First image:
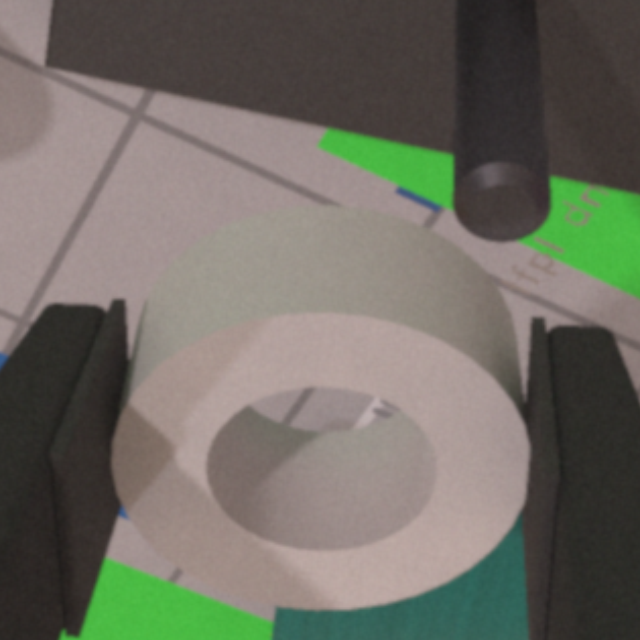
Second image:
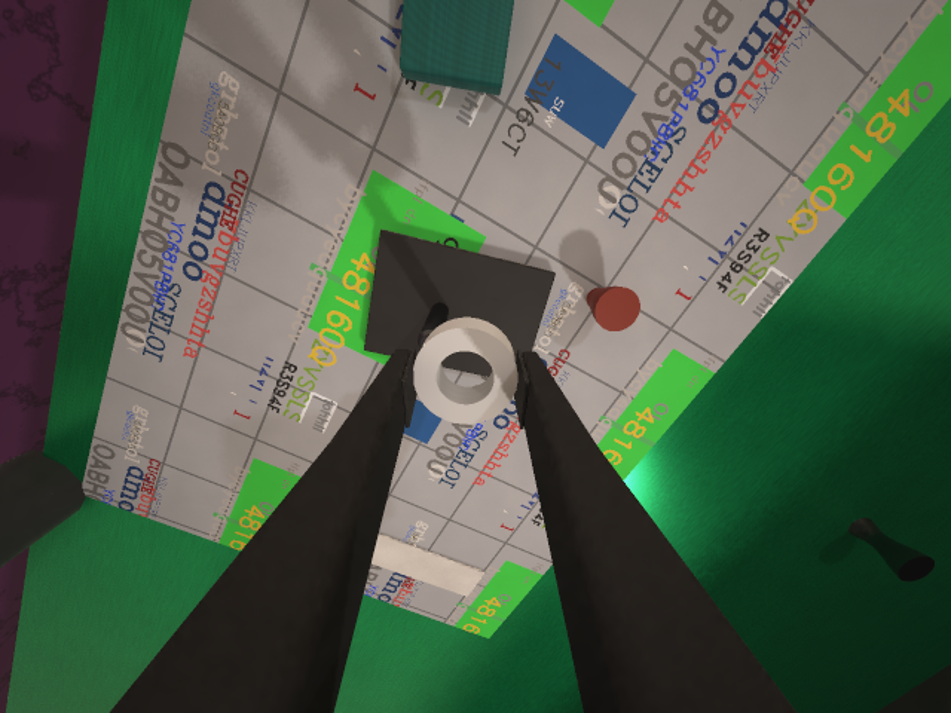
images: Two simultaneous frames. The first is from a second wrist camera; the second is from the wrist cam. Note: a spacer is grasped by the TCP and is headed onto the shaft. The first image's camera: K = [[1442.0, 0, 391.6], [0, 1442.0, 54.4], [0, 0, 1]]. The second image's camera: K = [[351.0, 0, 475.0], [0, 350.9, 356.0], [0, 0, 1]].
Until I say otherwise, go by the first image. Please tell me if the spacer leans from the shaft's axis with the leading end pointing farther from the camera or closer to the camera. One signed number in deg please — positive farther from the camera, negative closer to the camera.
0
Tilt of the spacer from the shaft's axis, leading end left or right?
left
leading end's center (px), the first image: (327, 355)
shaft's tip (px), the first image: (502, 212)
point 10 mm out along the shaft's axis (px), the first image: (504, 276)
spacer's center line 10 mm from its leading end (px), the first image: (323, 440)
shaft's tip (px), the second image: (429, 342)
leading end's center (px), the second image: (467, 363)
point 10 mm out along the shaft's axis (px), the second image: (426, 350)
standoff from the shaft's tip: 22.0 mm
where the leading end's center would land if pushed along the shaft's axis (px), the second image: (467, 343)
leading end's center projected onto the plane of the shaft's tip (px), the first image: (345, 204)
